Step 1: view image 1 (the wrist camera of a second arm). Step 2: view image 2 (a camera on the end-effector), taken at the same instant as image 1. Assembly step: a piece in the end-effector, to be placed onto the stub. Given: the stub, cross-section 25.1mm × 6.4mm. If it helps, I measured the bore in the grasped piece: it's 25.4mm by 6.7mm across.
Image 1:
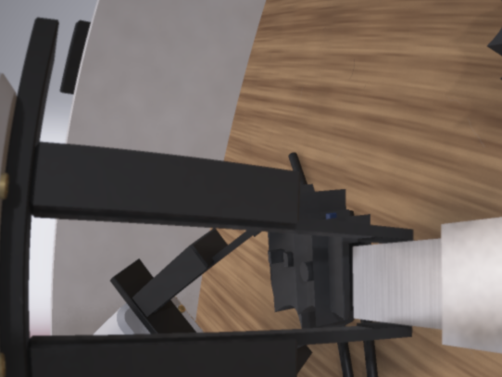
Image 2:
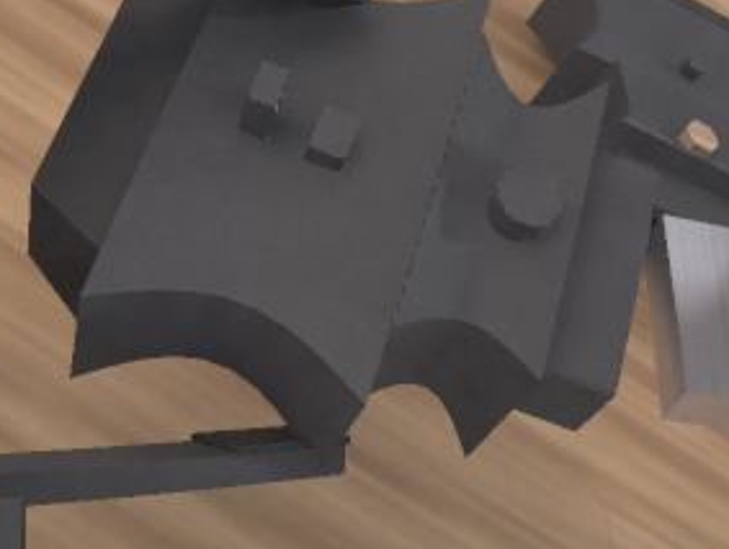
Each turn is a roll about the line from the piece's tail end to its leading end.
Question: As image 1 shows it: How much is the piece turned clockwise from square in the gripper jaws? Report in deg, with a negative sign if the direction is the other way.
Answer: 29.9

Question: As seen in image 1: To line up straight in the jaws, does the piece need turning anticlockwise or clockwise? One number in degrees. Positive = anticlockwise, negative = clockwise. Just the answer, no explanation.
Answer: 29.9

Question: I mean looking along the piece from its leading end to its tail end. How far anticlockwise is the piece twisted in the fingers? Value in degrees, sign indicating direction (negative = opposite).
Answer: -29.9

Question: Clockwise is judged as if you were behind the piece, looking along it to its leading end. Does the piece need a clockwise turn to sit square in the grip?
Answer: yes
